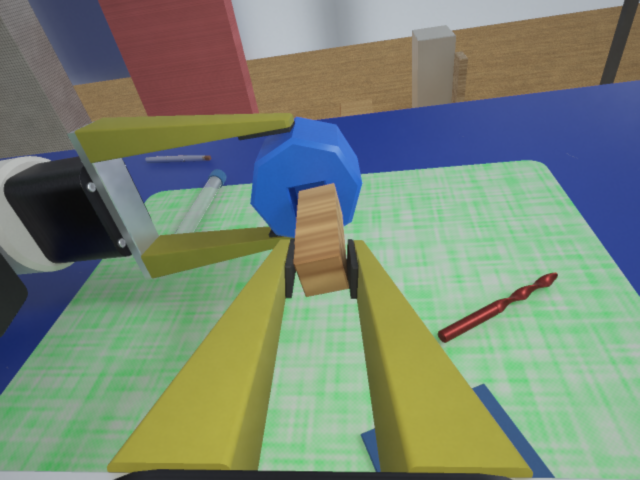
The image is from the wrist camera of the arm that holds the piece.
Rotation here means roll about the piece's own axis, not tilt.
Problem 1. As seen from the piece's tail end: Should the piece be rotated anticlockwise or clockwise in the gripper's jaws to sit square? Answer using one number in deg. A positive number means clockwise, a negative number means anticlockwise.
15
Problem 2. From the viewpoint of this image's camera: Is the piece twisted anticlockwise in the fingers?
yes
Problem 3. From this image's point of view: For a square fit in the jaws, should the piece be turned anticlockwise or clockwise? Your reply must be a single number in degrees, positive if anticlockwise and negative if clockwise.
-15
